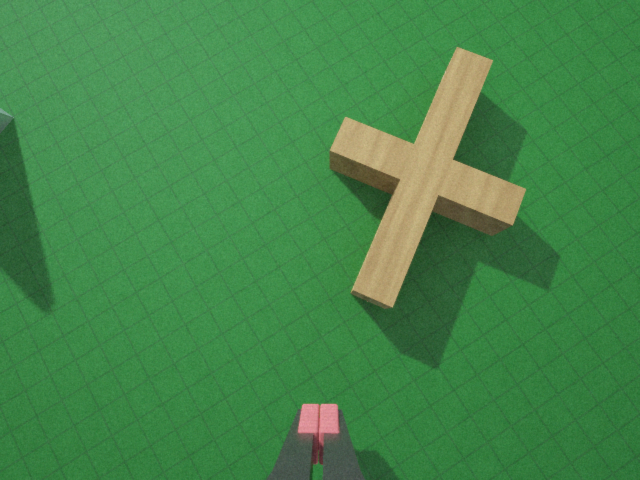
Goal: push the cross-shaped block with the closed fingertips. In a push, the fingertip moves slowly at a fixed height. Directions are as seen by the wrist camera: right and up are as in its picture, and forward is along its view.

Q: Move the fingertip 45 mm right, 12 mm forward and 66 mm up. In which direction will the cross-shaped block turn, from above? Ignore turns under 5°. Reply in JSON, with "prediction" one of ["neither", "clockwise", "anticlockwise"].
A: {"prediction": "anticlockwise"}

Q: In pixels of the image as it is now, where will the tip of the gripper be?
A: [443, 222]

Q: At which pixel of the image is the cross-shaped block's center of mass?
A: [420, 178]

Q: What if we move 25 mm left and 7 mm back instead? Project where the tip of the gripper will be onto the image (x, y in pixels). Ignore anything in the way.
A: [240, 427]

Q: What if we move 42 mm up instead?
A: [320, 290]

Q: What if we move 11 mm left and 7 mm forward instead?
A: [288, 410]

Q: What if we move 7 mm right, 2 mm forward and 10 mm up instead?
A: [341, 385]
